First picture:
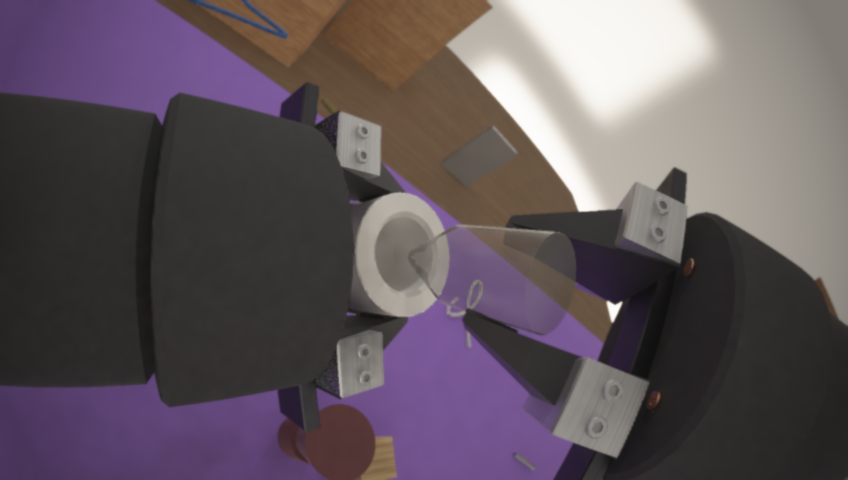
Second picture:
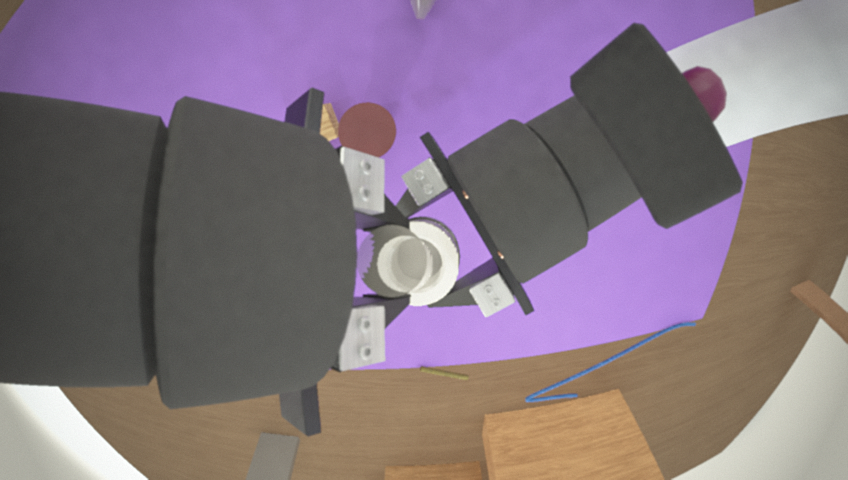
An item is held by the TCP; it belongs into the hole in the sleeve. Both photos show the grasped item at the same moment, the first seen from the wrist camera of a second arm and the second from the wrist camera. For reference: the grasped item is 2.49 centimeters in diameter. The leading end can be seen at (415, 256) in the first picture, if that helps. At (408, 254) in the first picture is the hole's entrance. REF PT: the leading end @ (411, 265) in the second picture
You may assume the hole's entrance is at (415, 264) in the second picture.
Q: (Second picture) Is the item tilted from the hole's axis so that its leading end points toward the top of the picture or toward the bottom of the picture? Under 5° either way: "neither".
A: down
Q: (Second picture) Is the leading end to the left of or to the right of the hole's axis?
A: left
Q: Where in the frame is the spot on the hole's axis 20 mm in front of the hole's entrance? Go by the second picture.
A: (411, 272)
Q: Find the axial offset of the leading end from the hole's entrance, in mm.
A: 1.3
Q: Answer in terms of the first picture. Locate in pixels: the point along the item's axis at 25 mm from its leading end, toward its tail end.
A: (465, 267)
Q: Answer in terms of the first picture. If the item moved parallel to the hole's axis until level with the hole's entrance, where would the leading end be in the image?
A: (412, 257)
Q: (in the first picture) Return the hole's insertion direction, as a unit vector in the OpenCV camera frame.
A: [-0.70, 0.09, 0.71]
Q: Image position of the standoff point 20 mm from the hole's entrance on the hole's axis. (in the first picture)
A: (451, 250)
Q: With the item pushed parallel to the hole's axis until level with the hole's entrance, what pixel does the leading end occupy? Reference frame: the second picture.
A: (411, 264)
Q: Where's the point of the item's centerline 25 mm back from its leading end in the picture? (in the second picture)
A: (404, 263)
